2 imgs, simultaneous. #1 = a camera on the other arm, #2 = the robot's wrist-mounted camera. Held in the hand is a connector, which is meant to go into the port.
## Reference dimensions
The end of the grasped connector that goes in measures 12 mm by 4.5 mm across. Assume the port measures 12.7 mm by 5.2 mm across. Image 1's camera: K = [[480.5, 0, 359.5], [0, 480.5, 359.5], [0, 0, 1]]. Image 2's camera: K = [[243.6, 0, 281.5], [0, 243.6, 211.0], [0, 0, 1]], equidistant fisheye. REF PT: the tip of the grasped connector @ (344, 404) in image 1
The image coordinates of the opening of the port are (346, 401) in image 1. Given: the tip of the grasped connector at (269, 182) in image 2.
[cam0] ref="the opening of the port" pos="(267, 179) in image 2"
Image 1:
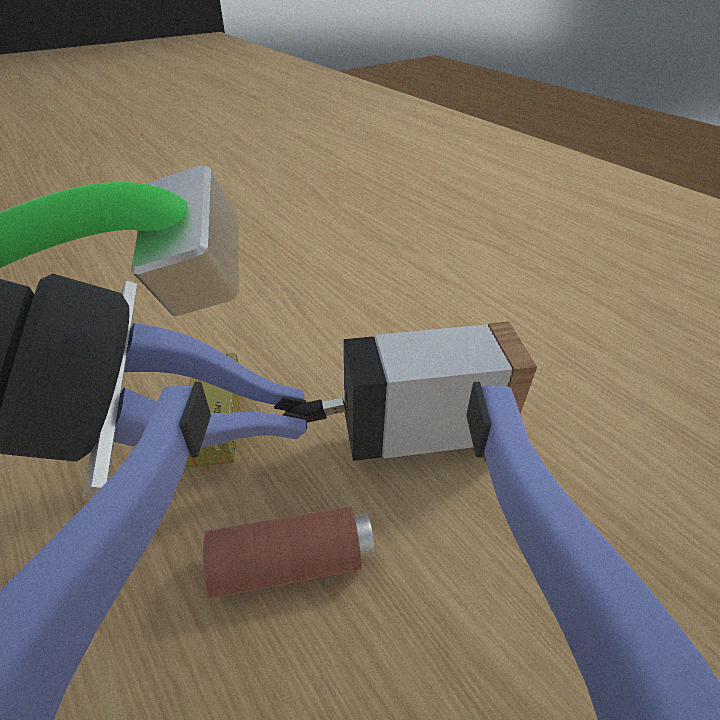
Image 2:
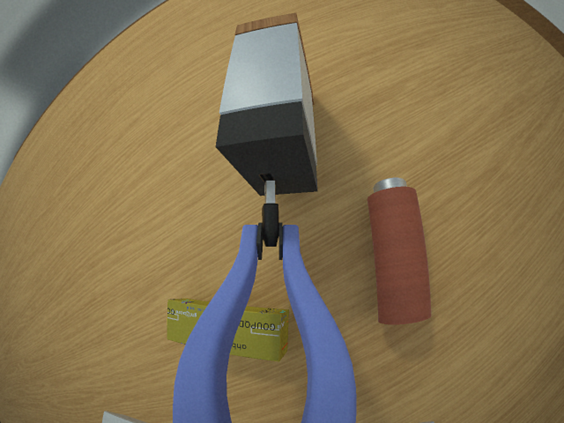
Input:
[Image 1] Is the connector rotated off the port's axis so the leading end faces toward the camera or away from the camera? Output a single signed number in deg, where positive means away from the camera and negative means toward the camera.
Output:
-8

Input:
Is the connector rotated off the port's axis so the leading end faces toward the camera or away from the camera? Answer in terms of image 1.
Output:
toward

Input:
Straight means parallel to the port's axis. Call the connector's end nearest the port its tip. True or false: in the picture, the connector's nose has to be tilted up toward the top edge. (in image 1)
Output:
False

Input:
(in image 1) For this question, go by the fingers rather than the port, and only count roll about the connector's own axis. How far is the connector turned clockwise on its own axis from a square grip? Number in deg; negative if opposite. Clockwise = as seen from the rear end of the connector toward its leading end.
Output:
+8

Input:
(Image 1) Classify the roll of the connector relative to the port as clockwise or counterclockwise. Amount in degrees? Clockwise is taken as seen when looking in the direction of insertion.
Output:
clockwise, 21°

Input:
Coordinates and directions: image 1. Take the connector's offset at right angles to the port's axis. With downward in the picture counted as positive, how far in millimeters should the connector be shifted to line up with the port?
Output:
-1.5 mm

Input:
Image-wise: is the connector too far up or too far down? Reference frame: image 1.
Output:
Too far down
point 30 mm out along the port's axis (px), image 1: (293, 407)
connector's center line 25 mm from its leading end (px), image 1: (301, 413)
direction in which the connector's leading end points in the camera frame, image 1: [0.98, -0.21, -0.01]
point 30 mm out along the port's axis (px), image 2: (266, 236)
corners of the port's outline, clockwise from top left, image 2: (259, 174), (269, 173), (275, 183), (266, 184)
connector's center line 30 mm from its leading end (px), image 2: (270, 240)
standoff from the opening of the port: 0.0014 m
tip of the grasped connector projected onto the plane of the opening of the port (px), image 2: (269, 180)
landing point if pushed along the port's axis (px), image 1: (347, 404)

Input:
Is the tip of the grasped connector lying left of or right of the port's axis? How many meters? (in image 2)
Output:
right, 0.0009 m

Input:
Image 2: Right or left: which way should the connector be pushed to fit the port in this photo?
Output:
It should be pushed to the left.

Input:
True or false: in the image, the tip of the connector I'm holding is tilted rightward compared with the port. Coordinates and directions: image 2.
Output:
False
